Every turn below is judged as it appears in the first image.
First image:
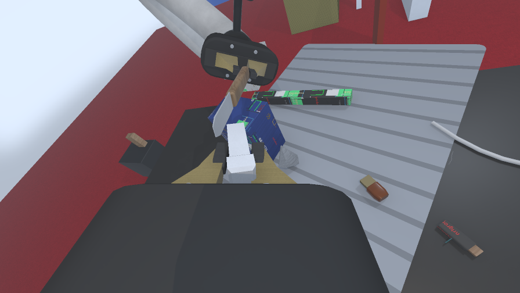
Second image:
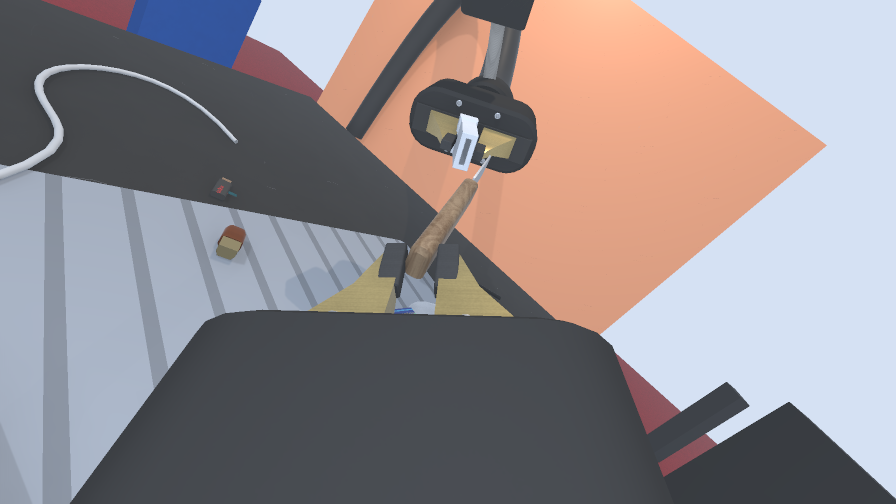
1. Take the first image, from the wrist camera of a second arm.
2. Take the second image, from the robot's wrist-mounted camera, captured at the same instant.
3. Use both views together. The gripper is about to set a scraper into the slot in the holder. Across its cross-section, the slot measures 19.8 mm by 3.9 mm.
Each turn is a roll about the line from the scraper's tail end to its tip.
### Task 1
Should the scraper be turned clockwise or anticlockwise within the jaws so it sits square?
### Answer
clockwise
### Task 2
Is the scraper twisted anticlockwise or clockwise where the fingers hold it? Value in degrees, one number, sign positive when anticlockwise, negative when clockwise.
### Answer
22
